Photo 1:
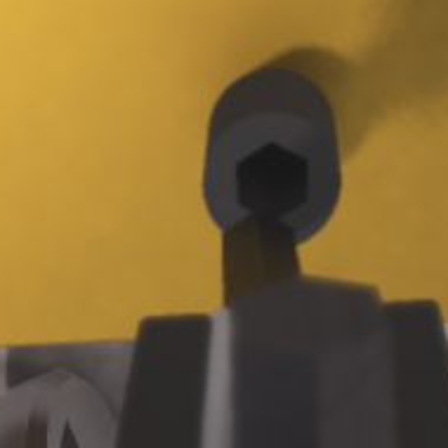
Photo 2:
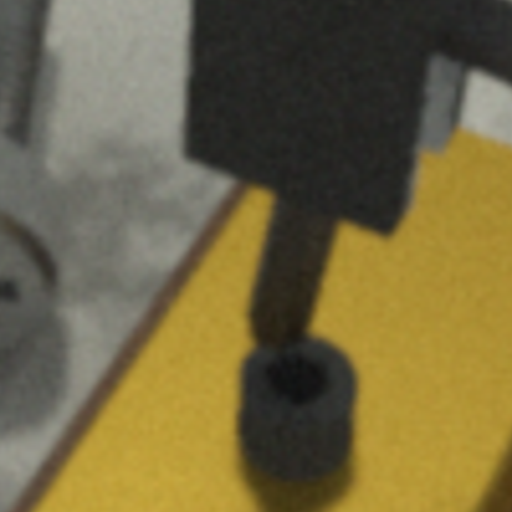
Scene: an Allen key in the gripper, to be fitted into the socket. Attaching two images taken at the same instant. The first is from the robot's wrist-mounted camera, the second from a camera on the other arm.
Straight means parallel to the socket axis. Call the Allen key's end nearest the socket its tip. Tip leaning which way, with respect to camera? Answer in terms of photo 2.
Away from the camera.
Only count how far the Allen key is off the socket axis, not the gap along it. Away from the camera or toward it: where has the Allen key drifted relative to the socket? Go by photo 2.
Away from it
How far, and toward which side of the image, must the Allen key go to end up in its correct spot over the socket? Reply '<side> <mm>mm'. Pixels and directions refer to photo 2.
right 3mm
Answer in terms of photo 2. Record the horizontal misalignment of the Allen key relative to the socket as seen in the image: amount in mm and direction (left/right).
3 mm left
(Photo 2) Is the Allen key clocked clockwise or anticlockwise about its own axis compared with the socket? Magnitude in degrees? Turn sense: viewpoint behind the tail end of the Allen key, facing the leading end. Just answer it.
0 degrees
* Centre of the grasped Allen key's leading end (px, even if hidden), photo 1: [257, 251]
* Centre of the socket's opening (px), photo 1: [272, 182]
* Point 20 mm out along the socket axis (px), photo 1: [272, 308]
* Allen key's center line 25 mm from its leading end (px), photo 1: [273, 392]
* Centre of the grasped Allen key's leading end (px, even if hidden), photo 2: [276, 327]
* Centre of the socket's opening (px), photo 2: [297, 378]
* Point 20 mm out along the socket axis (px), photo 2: [303, 264]
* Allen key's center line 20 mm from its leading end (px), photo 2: [301, 228]
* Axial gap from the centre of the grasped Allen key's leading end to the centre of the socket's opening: 6 mm
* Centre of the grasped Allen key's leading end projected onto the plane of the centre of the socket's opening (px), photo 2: [275, 358]
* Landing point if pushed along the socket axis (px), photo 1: [258, 218]
